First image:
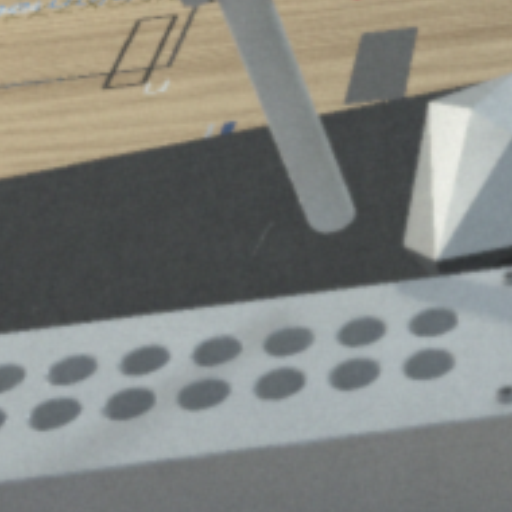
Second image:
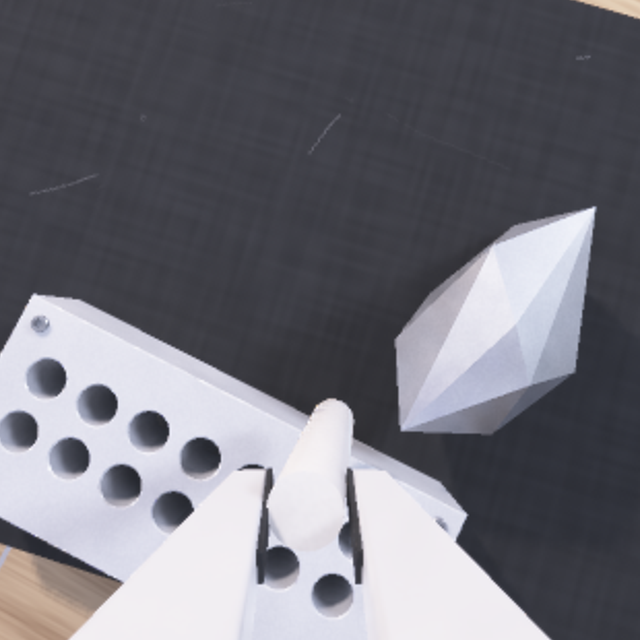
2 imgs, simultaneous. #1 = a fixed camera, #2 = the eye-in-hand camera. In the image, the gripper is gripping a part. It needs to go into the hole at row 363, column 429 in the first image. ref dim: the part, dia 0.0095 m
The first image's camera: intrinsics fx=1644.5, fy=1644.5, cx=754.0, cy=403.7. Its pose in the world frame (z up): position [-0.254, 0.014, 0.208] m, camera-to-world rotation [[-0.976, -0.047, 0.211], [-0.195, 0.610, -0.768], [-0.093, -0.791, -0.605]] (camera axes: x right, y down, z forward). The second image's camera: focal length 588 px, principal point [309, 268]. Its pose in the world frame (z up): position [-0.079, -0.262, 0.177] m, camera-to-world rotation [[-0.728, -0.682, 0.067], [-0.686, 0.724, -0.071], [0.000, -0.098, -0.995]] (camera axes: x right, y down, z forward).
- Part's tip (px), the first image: [333, 220]
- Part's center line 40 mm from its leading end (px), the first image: [264, 47]
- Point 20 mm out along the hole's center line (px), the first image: [405, 275]
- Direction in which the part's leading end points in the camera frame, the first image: [0.16, 0.74, 0.65]
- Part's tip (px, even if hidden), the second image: [332, 420]
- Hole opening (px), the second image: [332, 596]
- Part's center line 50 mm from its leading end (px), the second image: [313, 483]
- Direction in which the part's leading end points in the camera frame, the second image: [0.09, 0.08, 0.99]
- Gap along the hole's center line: 12.0 mm
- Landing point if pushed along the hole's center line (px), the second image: [330, 412]
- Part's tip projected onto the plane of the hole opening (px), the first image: [347, 269]
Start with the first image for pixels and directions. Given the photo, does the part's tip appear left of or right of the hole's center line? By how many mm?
Left, 10.4 mm
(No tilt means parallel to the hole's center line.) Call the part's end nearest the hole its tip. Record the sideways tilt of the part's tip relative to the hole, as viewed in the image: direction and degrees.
Right, 5°
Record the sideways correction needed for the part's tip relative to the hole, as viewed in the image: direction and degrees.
Left, 5°
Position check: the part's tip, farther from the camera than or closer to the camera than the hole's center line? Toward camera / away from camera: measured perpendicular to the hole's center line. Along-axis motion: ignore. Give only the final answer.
Farther
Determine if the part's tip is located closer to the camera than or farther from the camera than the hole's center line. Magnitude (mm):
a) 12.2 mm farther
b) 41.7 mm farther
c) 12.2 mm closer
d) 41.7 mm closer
b
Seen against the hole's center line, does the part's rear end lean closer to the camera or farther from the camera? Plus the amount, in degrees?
Closer, 2°
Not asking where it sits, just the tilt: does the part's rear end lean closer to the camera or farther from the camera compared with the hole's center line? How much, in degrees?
Closer, 2°
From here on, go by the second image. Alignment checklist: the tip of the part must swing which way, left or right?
left
